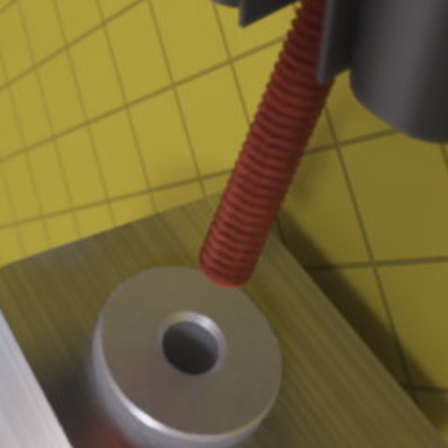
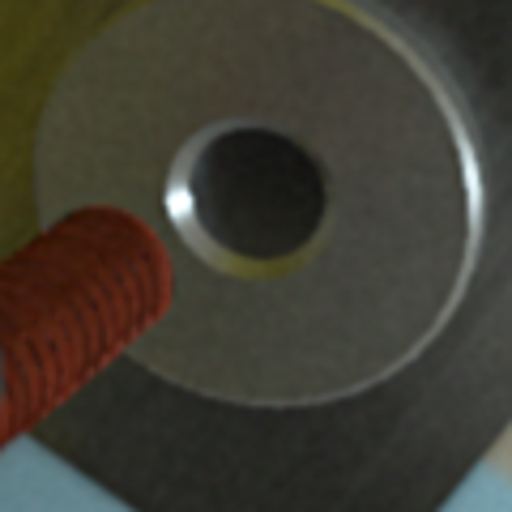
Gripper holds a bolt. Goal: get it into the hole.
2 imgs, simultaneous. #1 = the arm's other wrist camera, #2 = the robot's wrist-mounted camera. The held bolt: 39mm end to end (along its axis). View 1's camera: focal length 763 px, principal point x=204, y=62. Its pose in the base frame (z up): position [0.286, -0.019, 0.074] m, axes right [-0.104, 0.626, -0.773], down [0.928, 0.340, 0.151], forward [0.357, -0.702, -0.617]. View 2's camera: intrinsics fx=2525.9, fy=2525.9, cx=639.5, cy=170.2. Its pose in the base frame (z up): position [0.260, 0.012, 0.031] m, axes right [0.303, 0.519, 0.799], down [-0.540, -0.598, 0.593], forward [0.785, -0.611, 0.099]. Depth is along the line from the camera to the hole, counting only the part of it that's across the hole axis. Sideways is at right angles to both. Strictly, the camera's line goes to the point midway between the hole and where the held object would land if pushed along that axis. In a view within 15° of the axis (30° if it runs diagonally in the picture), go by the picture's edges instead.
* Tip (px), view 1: x=223, y=269
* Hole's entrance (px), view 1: x=192, y=343
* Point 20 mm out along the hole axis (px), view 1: x=255, y=219
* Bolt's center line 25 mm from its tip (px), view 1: x=309, y=61
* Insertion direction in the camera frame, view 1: [-0.30, 0.77, 0.56]
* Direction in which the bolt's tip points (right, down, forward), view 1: [-0.31, 0.87, 0.39]
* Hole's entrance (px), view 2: x=252, y=199
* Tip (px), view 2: x=113, y=267
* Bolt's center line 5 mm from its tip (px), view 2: x=51, y=315
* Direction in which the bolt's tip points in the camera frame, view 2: [0.31, -0.35, 0.88]
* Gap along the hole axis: 8.1 mm
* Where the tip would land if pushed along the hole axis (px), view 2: x=171, y=202
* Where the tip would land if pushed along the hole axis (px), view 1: x=200, y=315

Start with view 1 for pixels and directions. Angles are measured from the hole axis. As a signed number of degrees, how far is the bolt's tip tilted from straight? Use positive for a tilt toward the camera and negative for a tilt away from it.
+10.9°

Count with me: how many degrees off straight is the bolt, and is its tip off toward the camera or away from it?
10.9 degrees, toward the camera.

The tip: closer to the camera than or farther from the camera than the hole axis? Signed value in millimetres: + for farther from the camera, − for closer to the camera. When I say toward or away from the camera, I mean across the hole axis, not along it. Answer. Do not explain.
3.7

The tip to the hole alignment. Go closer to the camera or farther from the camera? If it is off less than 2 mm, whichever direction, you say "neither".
Closer
